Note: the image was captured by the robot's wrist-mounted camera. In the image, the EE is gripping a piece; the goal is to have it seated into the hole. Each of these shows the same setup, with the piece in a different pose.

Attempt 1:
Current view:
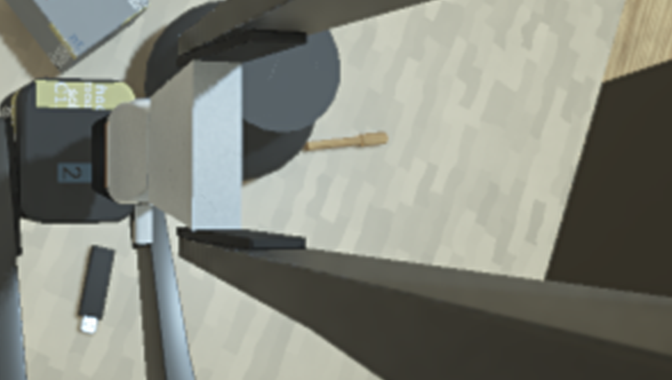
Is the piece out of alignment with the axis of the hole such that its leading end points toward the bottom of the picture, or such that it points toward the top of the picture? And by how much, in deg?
0°
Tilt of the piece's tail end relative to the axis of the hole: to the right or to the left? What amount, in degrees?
0°
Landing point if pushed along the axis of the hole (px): (103, 156)

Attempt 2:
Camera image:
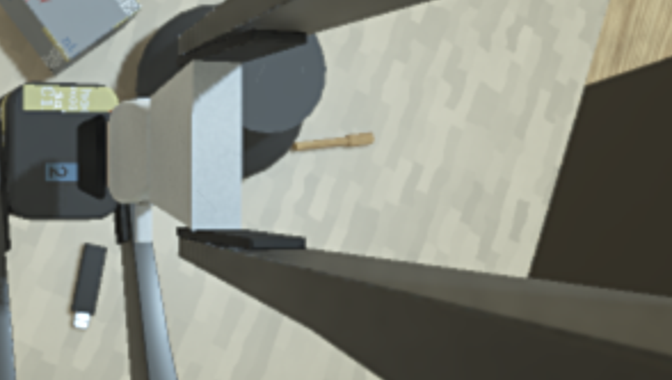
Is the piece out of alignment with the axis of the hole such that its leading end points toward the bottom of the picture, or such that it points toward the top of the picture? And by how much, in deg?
0°
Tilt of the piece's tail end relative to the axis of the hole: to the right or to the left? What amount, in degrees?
0°
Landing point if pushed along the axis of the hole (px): (91, 156)

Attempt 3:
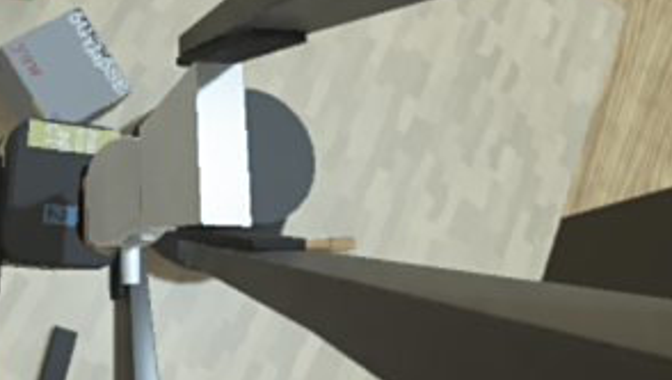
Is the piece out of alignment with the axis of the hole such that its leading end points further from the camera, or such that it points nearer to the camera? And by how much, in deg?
5° nearer
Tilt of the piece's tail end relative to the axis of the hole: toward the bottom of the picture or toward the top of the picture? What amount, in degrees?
6° up
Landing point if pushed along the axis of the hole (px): (76, 218)

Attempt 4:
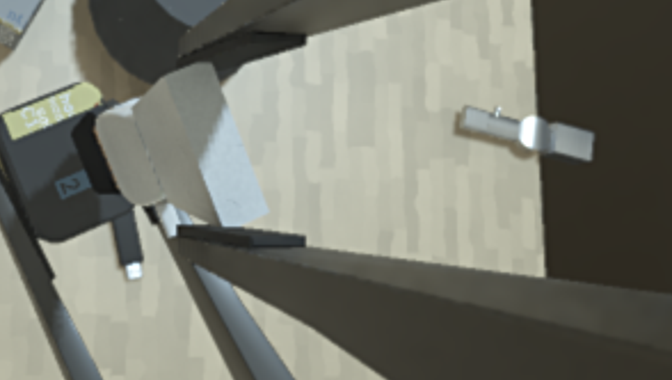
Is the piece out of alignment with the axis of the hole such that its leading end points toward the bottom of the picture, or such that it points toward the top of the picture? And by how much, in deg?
0°
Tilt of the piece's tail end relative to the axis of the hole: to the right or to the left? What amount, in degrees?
0°
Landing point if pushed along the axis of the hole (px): (97, 155)

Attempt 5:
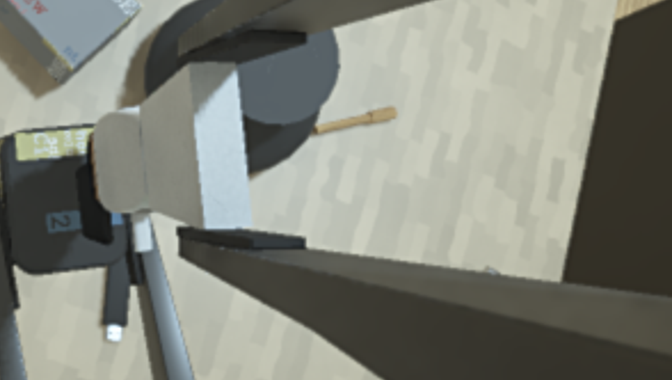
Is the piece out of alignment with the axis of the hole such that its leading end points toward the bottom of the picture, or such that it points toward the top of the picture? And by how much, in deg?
3° down
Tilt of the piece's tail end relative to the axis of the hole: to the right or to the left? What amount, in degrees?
5° right
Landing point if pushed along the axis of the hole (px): (89, 167)

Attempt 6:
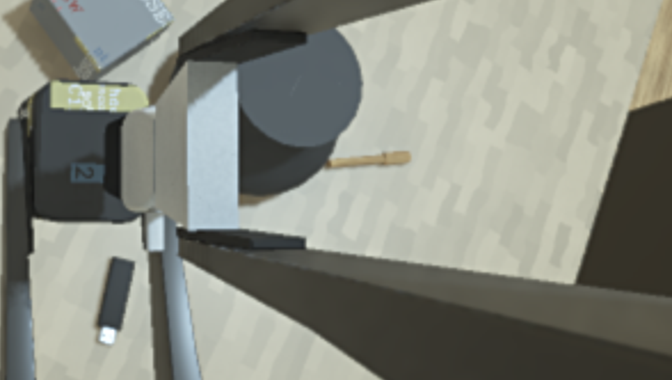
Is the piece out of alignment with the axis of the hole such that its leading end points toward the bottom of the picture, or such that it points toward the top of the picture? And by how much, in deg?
1° down
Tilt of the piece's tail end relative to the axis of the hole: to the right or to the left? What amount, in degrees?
2° left
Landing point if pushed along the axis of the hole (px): (117, 168)

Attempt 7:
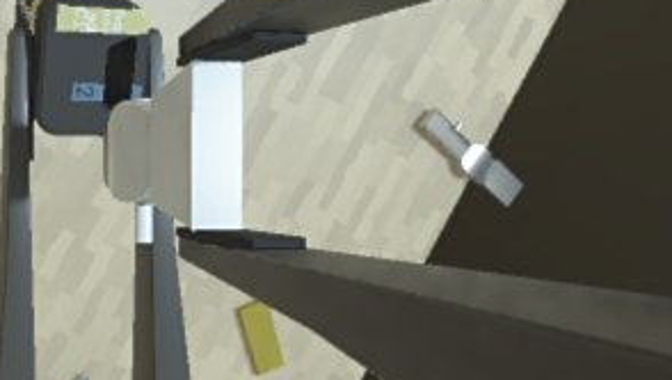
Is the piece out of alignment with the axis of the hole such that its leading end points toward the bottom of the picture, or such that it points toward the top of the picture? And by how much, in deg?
20° down
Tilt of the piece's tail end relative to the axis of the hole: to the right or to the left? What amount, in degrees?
1° right
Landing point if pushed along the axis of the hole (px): (86, 122)

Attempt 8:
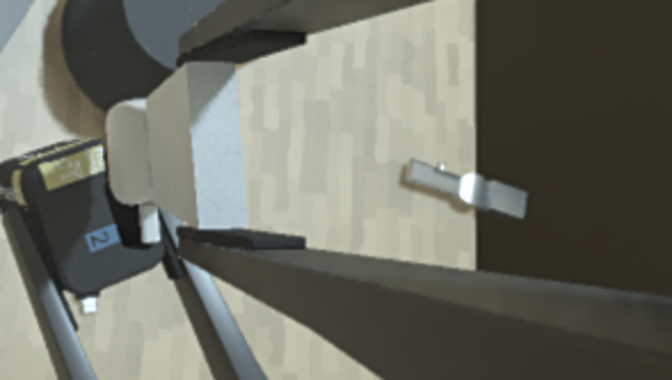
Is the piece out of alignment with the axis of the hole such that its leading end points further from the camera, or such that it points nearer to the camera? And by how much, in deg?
6° further
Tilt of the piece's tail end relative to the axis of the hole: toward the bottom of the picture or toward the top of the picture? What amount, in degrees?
0°
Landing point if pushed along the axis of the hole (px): (97, 155)
